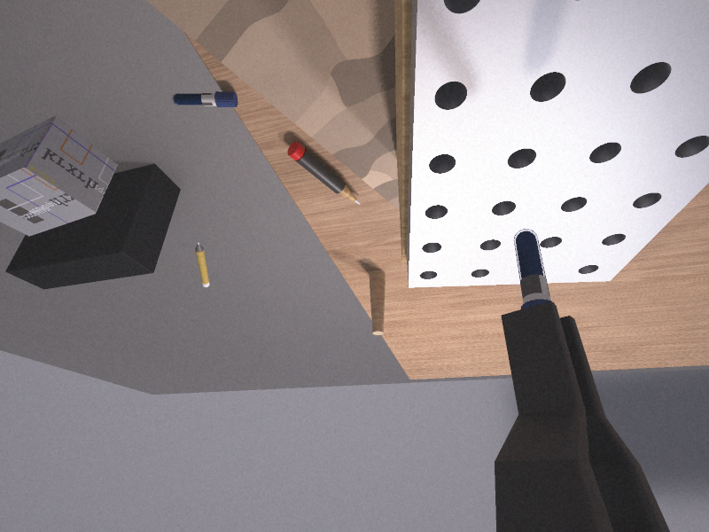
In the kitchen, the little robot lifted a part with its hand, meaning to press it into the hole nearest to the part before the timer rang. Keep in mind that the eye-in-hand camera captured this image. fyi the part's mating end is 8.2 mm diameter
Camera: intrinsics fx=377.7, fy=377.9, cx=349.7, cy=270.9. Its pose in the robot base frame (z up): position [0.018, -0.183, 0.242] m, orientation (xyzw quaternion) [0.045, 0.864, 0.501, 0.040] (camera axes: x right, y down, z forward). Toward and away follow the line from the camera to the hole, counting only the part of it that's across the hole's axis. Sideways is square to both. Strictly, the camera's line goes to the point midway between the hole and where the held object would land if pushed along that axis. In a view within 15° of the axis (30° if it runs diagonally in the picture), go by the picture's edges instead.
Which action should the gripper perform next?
Tilt the part's tail end 3° to the right and 6° away from the viewer, pivoting on its leading end. Shift the part 5.6 mm to the right and 1.3 mm toward the viewer. Then slide it straight in.

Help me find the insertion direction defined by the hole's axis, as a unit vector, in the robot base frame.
[0.00, 0.00, -1.00]

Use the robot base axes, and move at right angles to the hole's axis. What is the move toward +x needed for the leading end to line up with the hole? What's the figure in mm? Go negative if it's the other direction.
-4.7

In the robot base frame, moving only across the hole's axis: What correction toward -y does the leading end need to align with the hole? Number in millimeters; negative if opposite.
3.5

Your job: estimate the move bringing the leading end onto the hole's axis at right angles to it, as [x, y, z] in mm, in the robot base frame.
[-4.7, -3.5, 0.0]
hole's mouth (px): (521, 158)
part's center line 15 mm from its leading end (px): (530, 264)
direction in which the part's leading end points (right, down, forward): [0.11, -0.83, 0.55]
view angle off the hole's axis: 48°
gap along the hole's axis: 33.4 mm
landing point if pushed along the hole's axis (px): (507, 165)
